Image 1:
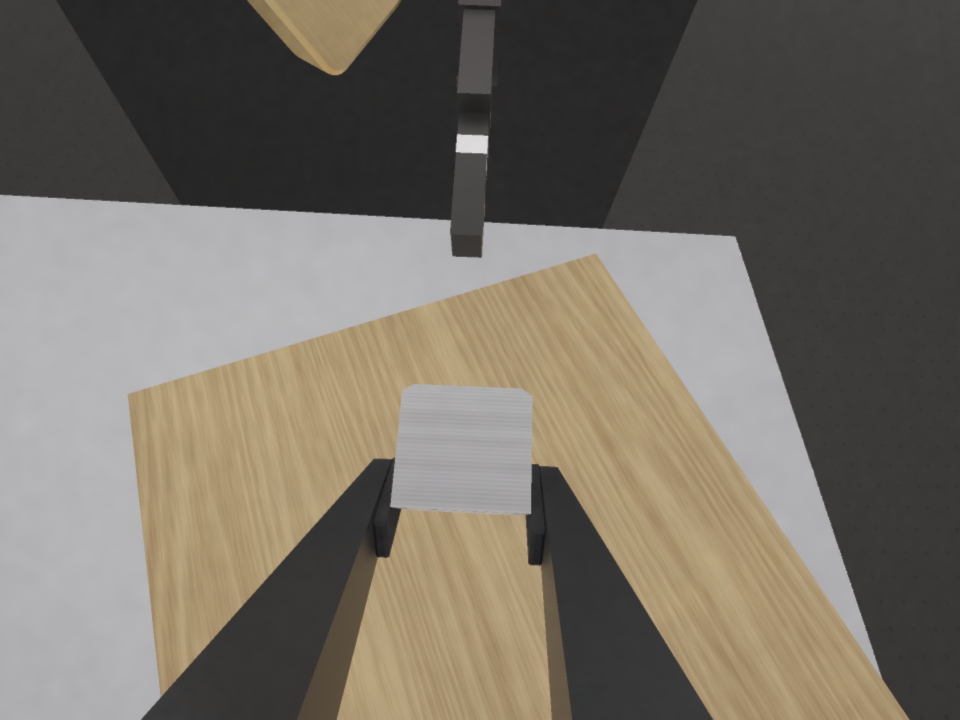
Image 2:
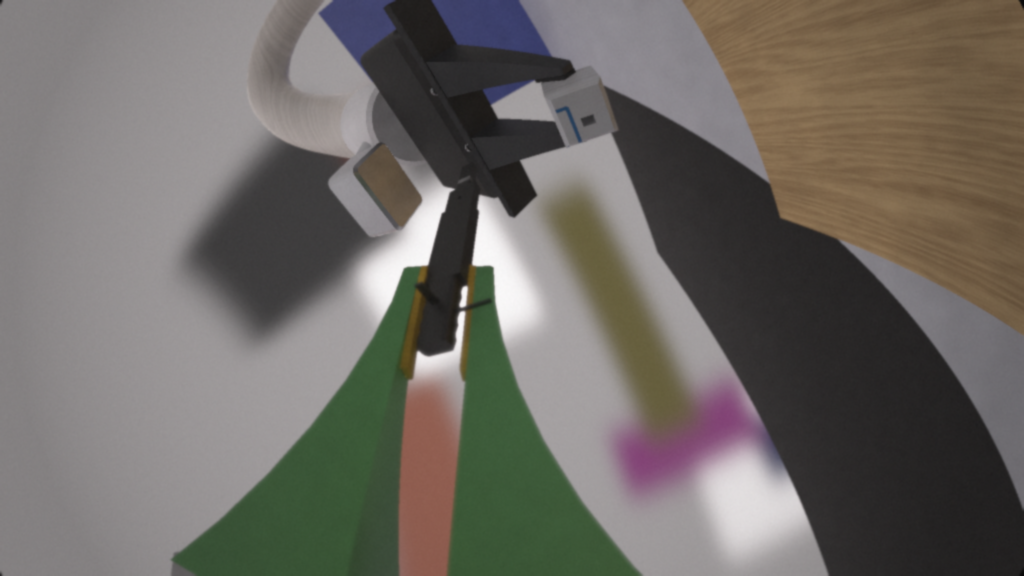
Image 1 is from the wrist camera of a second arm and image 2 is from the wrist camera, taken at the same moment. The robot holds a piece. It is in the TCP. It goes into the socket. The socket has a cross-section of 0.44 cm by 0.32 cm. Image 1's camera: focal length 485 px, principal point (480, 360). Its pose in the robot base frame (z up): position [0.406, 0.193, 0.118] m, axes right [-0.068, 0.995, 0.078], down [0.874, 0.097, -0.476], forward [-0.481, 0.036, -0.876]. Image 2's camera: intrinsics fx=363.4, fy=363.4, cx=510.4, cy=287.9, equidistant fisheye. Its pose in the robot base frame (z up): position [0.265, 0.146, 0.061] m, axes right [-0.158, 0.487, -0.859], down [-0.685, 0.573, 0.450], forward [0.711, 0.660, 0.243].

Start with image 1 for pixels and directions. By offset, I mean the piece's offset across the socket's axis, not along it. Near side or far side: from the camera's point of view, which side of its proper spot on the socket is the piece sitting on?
Near side
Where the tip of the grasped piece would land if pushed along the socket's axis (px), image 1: (463, 293)
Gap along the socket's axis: 5 mm
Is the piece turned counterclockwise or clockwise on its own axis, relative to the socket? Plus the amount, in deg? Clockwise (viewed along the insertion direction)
Counterclockwise, 1°
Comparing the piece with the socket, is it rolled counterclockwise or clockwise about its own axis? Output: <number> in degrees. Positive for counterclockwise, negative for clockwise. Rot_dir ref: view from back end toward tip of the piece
1
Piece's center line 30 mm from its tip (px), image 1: (481, 18)
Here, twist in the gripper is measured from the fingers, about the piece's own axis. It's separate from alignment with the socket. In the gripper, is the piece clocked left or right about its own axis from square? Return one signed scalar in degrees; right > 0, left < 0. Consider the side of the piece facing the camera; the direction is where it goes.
26
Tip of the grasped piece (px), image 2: (469, 167)
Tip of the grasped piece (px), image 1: (466, 246)
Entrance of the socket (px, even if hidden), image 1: (483, 400)
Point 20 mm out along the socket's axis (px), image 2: (600, 146)
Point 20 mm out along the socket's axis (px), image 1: (488, 295)
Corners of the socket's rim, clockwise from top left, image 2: (580, 118), (593, 114), (596, 122), (583, 127)
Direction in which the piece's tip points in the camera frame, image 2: [0.01, -0.73, 0.68]
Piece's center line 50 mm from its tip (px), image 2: (447, 277)
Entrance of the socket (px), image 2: (588, 120)
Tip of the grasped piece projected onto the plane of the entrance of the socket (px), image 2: (471, 160)
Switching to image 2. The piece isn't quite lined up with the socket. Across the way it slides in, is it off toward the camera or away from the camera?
away
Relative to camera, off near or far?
Far
